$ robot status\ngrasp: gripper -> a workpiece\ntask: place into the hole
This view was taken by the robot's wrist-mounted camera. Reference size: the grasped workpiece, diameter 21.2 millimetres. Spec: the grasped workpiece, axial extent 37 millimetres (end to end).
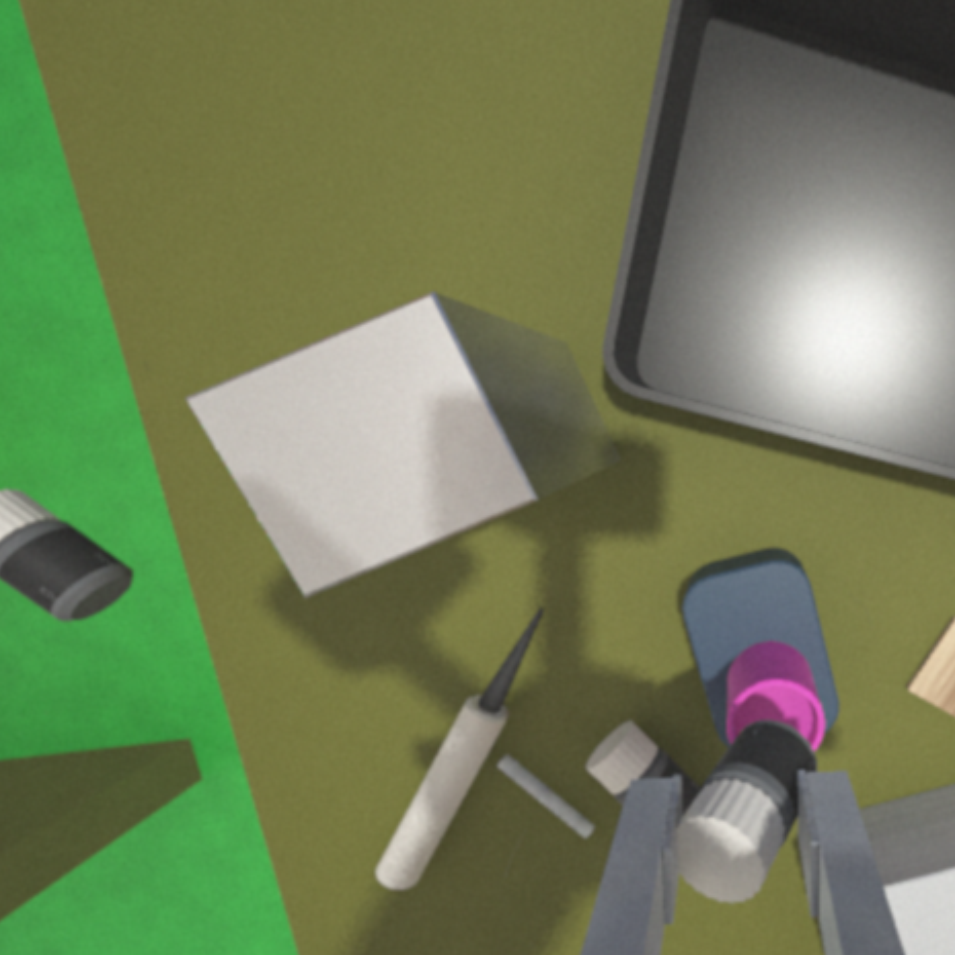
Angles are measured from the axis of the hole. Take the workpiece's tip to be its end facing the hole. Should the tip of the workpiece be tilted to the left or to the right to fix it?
The tip should be tilted to the left.

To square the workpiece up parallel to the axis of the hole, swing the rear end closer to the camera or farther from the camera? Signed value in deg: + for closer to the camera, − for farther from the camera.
4

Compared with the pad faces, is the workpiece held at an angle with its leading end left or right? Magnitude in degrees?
Right, 23 degrees
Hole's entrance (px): (775, 726)
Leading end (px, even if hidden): (778, 753)
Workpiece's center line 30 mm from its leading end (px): (729, 837)
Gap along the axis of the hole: 16.2 mm
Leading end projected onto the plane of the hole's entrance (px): (774, 723)
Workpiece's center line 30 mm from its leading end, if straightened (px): (787, 828)
